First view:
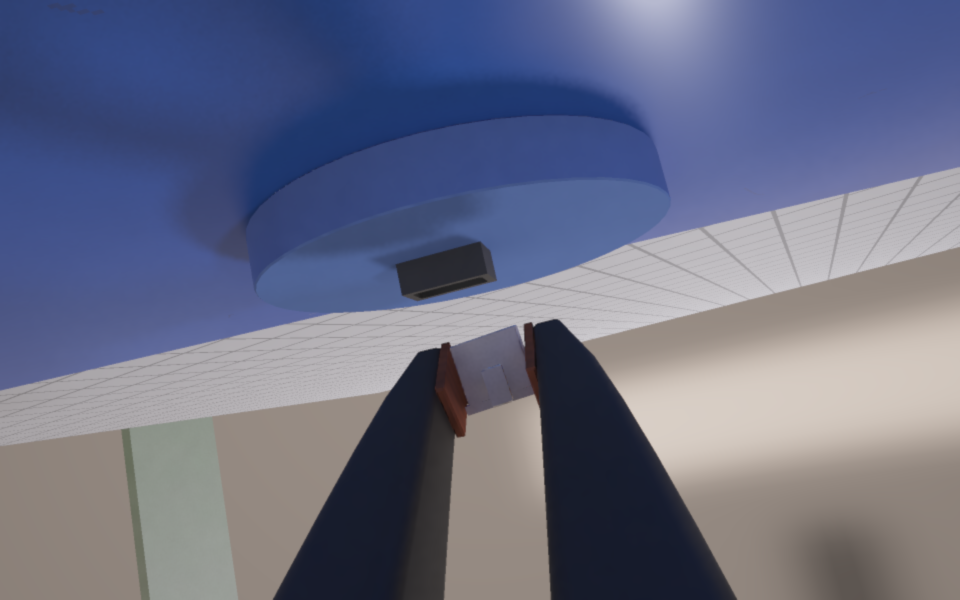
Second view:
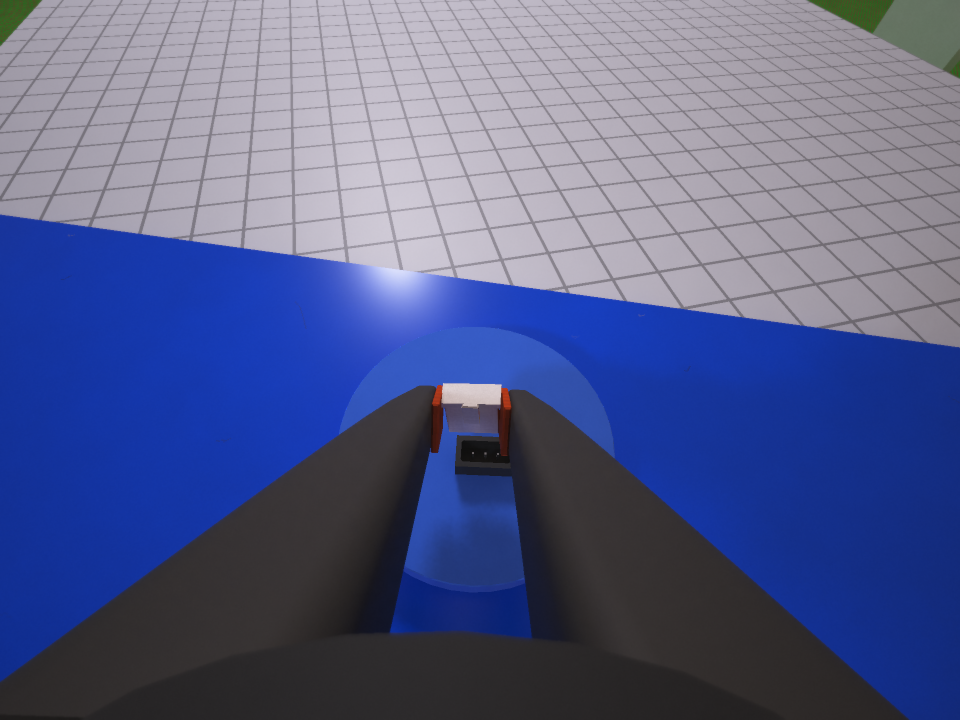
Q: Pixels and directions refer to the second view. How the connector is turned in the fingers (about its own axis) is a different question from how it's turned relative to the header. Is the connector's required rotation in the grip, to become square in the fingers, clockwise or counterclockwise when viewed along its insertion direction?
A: Counterclockwise

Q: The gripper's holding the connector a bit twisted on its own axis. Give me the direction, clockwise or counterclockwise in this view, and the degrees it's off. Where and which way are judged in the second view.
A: Clockwise, 2.4°

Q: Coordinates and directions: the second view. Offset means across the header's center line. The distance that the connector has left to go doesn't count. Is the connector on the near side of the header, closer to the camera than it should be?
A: No

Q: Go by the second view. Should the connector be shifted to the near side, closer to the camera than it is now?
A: Yes

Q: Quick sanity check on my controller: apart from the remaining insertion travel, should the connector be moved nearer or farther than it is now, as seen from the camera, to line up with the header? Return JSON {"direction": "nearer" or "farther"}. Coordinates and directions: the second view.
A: {"direction": "nearer"}

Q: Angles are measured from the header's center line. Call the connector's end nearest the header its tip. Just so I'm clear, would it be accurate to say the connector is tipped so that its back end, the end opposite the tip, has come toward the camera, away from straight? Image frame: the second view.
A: No

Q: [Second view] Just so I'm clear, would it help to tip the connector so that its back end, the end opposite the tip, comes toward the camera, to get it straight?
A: Yes

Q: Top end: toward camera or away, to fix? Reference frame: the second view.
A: toward

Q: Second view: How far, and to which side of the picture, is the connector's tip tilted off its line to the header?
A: 5.8° to the right

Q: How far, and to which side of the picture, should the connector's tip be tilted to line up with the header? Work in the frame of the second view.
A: 5.8° to the left

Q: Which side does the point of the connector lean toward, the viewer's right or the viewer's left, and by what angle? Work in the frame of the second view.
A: The viewer's right, 5.8°

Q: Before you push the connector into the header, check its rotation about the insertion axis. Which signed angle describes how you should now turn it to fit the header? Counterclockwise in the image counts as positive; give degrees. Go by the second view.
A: +2.1°

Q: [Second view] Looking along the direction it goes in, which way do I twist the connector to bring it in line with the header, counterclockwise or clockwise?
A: Twist it 2.1° counterclockwise.

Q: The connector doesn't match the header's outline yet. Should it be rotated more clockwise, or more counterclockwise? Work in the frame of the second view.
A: It should be rotated more counterclockwise.

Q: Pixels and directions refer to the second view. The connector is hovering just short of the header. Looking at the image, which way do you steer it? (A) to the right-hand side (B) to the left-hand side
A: A

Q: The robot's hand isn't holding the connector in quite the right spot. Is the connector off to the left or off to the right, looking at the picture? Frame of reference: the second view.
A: It's off to the left.
